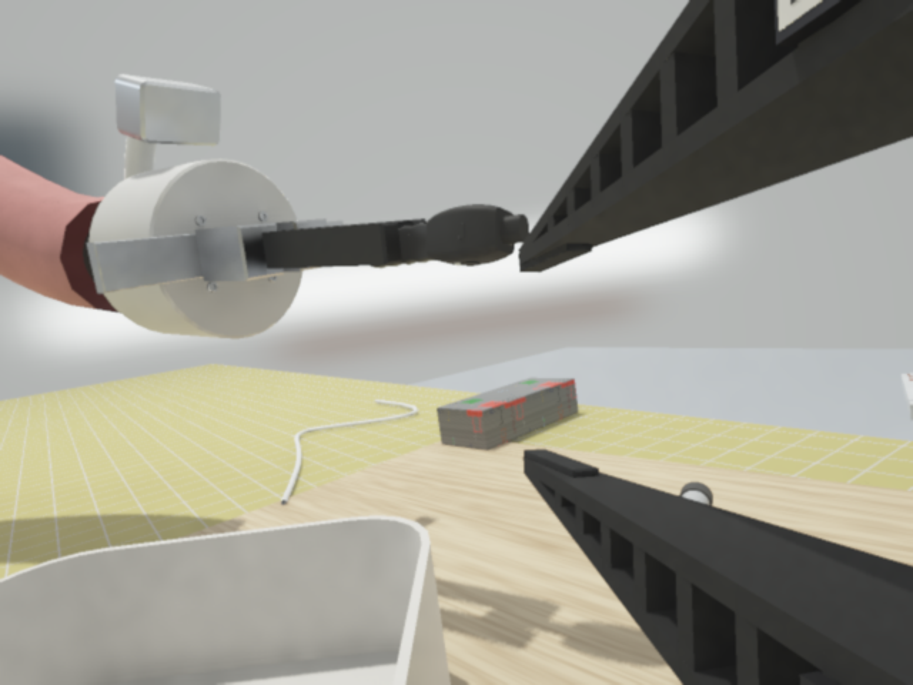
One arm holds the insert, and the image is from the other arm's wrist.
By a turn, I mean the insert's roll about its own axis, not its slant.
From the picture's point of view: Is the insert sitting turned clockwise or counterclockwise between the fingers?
clockwise
